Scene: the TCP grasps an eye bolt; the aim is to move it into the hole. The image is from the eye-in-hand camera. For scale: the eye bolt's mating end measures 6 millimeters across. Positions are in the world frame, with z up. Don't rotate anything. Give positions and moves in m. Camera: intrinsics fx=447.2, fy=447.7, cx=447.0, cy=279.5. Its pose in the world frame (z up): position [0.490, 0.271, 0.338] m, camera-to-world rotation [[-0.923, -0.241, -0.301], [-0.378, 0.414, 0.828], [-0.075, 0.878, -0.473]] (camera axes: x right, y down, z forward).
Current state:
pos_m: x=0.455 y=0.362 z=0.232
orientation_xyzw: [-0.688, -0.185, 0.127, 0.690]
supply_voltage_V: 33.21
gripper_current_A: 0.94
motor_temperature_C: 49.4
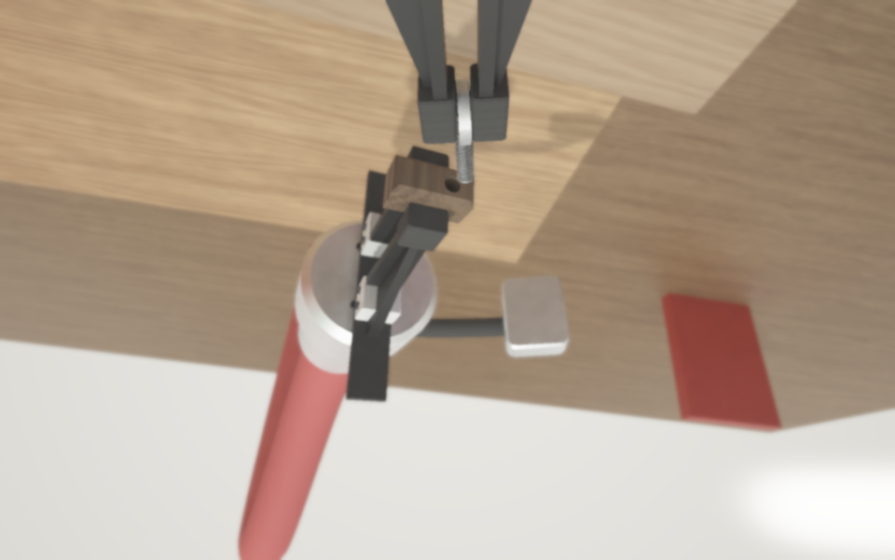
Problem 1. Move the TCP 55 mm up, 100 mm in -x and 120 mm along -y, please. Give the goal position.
x=0.355 y=0.242 z=0.287

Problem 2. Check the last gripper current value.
0.94 A

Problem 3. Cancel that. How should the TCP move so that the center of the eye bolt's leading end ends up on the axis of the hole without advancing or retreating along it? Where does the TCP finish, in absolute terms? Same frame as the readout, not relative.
x=0.456 y=0.362 z=0.230
